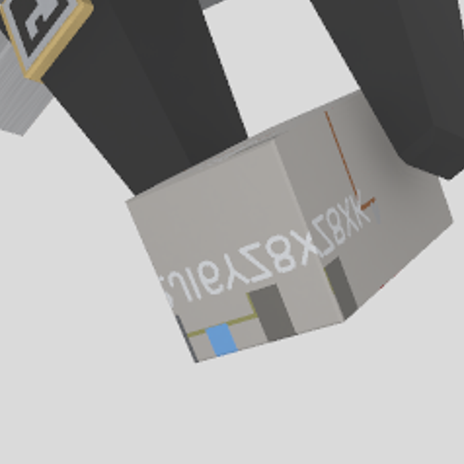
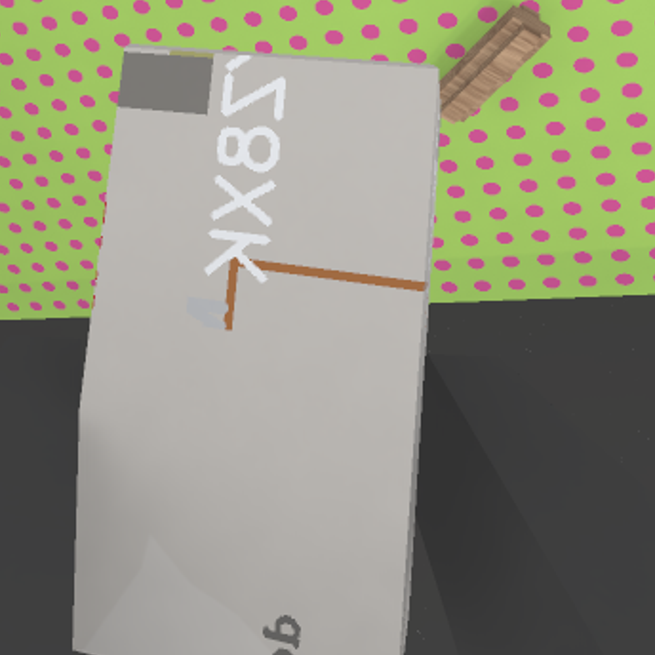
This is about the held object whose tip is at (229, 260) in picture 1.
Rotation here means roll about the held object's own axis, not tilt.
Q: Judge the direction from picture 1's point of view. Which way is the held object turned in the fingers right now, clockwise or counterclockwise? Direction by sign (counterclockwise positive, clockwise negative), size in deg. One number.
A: -20
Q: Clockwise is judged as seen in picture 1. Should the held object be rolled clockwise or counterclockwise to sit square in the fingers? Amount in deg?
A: counterclockwise, 20°
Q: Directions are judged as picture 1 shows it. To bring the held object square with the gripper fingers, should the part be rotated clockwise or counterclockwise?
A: counterclockwise
